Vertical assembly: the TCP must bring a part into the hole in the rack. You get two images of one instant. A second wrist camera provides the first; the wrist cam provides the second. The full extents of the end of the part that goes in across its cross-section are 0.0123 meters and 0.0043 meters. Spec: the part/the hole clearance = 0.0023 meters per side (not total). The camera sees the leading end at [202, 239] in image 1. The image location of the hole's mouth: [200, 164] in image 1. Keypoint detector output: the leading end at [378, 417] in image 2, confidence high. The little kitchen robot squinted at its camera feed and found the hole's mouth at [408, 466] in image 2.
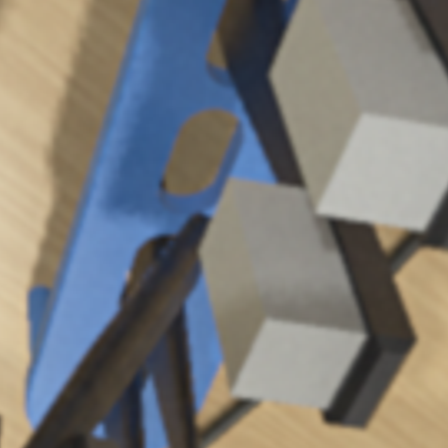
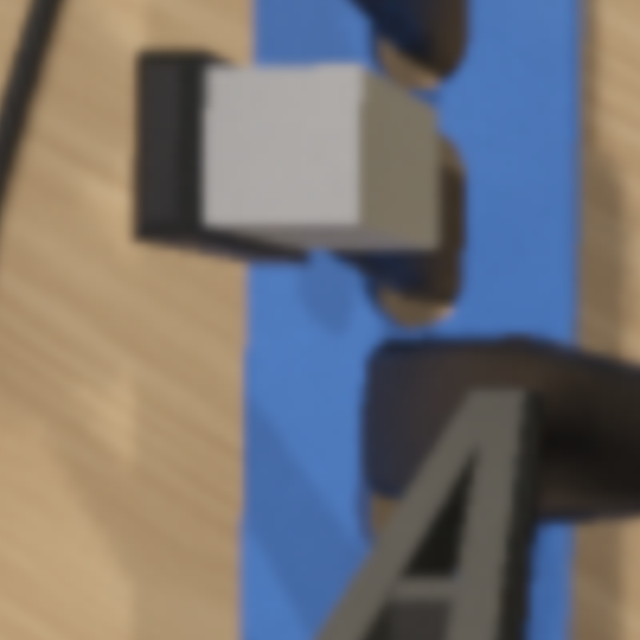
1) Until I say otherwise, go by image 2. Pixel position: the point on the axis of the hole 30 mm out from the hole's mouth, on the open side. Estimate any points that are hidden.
[314, 478]
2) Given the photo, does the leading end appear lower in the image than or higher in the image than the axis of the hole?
higher
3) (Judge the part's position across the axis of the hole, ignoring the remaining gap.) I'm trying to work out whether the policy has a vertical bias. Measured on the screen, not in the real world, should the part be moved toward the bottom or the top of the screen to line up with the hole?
Bottom
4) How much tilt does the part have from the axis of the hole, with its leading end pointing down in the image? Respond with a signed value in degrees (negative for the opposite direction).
-1
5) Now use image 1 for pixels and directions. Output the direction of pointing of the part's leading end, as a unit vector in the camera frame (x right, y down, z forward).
[0.47, -0.55, 0.69]
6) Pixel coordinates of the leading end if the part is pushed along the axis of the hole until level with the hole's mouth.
[191, 190]
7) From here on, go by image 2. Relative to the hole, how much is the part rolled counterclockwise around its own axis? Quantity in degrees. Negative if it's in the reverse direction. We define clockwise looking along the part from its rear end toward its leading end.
0
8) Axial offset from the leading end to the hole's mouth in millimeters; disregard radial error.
11.0 mm
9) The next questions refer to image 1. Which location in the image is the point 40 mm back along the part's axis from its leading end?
[78, 409]
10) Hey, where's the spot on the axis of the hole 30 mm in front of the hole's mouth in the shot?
[234, 309]
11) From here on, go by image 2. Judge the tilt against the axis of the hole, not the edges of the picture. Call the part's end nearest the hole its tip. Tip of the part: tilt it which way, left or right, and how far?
28° to the right
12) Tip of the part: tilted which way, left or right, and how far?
28° to the left
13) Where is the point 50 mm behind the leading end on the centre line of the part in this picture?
[597, 437]
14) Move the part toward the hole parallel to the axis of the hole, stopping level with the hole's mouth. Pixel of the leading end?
[409, 416]
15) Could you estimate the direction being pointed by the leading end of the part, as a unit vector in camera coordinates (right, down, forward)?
[-0.28, -0.01, 0.96]
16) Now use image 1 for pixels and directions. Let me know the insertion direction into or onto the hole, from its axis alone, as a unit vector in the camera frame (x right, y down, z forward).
[0.01, -0.70, 0.71]
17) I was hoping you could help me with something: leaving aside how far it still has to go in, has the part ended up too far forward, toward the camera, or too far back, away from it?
back
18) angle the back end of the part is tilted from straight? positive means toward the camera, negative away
+15°
